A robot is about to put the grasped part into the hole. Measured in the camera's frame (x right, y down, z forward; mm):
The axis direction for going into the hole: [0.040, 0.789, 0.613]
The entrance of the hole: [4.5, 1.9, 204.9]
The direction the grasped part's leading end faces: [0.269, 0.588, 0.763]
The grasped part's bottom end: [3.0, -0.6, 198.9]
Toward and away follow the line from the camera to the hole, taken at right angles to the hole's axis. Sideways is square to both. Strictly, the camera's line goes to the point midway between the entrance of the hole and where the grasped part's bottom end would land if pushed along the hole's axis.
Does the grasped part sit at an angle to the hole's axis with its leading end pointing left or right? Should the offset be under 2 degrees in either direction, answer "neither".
Right

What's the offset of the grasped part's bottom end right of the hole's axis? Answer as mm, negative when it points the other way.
-1.2

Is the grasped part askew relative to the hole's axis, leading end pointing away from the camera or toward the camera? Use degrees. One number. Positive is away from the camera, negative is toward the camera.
14

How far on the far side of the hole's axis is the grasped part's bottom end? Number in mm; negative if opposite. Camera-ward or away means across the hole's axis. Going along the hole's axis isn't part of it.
-3.2
